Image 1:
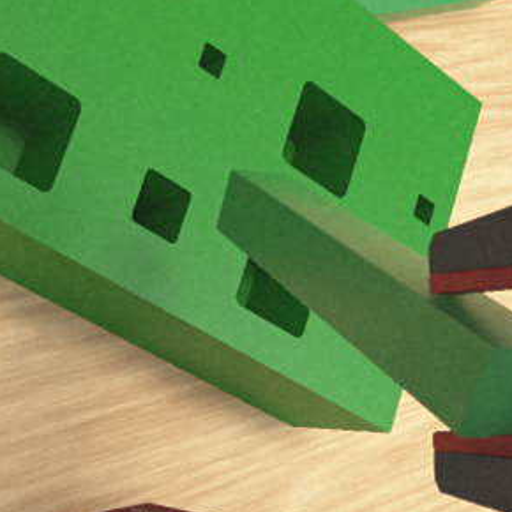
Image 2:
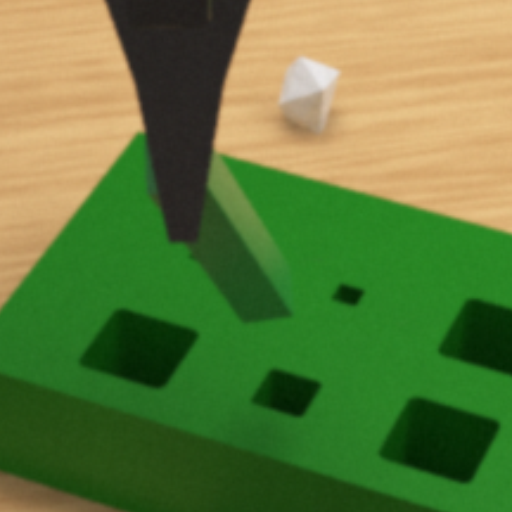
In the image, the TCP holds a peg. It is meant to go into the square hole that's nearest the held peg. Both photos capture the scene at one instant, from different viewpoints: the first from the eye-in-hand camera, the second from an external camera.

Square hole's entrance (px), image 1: x=161, y=206
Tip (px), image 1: x=252, y=202
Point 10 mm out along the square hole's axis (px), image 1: x=192, y=197
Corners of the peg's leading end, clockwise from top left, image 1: x=231, y=168, x=290, y=174, x=272, y=234, x=215, y=229
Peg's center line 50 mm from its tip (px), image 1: x=415, y=319
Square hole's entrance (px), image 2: x=286, y=392
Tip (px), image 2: x=266, y=295
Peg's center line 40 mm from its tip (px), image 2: x=217, y=223
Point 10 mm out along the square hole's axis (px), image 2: x=287, y=358
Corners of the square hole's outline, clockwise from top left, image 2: x=271, y=367, x=323, y=382, x=301, y=418, x=248, y=402
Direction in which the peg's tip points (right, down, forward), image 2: [0.27, 0.20, 0.94]
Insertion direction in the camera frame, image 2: [0.01, 0.65, 0.76]
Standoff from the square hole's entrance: 32 mm
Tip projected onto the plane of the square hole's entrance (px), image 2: x=264, y=408
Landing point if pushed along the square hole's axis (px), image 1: x=143, y=229
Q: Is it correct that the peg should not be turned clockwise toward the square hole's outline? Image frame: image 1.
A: No
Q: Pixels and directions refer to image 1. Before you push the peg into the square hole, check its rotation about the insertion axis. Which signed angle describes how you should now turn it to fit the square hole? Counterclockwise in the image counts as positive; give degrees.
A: -23.6°
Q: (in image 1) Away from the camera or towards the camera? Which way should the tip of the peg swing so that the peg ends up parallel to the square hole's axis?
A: Towards
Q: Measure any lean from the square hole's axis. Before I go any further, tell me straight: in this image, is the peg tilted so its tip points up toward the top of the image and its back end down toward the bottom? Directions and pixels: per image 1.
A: Yes
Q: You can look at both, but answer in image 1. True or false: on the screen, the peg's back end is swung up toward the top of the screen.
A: False
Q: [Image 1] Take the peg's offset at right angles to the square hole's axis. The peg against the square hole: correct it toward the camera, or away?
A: away
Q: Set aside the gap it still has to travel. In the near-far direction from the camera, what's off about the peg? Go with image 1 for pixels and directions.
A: It's too near the camera.
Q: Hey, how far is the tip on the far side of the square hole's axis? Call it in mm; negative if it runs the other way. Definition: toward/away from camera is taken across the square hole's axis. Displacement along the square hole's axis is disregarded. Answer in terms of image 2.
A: -5
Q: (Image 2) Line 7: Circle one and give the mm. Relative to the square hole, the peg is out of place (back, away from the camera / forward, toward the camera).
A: Forward, toward the camera, 5 mm
